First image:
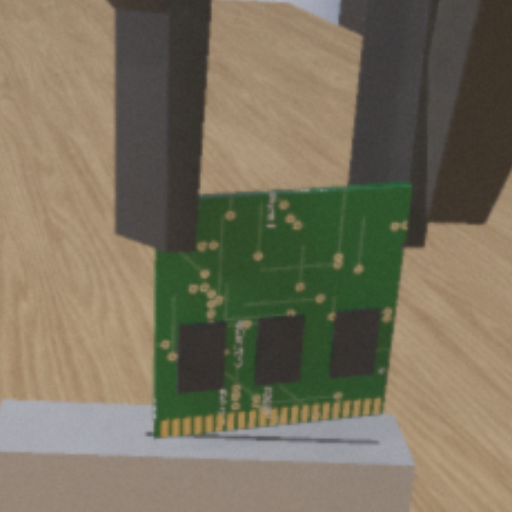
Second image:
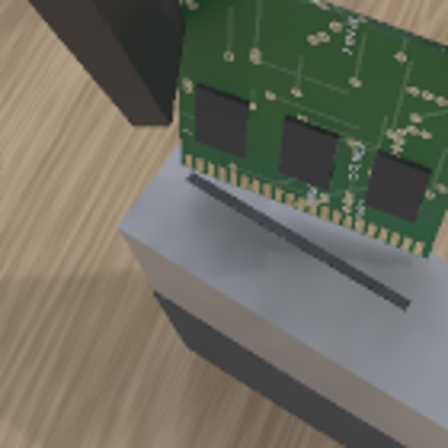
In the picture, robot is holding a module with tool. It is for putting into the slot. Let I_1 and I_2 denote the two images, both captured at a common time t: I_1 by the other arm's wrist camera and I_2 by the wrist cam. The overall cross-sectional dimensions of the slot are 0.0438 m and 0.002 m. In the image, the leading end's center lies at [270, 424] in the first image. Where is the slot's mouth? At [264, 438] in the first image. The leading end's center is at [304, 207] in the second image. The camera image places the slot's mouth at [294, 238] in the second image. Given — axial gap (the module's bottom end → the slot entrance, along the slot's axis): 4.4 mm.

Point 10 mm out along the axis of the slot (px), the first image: [268, 388]
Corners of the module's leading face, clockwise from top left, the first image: [153, 434], [378, 410], [381, 415], [155, 439]
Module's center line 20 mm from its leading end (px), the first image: [276, 330]
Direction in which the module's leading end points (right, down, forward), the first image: [-0.07, 0.82, 0.57]
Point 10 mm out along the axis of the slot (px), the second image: [290, 214]
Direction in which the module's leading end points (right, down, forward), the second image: [-0.20, 0.46, 0.87]
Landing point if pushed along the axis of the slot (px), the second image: [305, 218]
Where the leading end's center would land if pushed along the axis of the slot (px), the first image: [268, 447]

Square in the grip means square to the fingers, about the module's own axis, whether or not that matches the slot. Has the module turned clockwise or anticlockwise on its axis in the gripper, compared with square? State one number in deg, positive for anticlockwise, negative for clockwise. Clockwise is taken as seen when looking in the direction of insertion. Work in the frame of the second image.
-16

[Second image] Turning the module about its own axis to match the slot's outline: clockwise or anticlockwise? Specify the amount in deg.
12 degrees clockwise

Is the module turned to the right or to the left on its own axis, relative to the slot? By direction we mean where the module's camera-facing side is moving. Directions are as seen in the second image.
Right

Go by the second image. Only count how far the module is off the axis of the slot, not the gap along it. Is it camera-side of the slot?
No.

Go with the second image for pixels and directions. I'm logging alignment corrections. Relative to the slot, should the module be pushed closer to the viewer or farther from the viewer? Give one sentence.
It should be pushed closer to the viewer.

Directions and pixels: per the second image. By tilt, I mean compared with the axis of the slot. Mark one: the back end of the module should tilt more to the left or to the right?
left

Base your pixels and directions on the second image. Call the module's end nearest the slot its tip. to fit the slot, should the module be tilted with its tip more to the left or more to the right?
right

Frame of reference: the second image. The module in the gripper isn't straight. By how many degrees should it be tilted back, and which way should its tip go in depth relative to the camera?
7°, tip away from the camera

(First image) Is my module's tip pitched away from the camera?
Yes.
